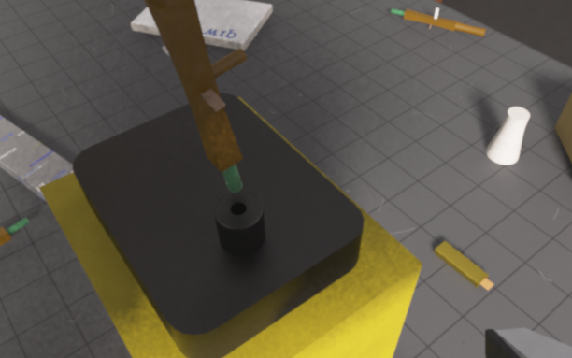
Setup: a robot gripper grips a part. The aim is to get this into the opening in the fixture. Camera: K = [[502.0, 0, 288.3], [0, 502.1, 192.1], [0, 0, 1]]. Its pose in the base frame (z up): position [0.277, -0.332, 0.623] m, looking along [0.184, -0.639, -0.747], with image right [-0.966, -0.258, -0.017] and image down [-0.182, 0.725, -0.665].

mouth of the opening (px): [238, 208]
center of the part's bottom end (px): [235, 186]
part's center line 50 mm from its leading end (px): [175, 17]
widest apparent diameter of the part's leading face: 15 px
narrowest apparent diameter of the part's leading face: 12 px
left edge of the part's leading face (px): [228, 188]
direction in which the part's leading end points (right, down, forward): [0.11, 0.54, 0.84]
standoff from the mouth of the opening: 0.28 cm
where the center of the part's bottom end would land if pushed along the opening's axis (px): [236, 194]

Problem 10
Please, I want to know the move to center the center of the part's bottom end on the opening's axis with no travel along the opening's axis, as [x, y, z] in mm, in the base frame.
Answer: [-2.0, 4.3, 0.0]

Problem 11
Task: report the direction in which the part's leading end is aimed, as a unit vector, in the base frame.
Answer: [-0.05, -0.17, -0.98]

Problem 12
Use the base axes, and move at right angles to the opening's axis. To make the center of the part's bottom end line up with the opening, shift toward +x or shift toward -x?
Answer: -x

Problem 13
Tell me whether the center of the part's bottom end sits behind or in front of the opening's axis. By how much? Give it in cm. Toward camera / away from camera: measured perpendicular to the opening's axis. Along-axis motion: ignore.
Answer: behind, 0.48 cm

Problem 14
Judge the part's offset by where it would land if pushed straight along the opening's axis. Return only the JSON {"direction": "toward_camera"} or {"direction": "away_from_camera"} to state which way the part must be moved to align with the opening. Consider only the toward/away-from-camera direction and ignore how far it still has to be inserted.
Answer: {"direction": "toward_camera"}

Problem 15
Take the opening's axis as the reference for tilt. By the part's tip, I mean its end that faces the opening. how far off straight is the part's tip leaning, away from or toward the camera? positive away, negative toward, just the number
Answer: +7.9°

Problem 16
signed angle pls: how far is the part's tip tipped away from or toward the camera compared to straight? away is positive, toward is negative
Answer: +7.9°
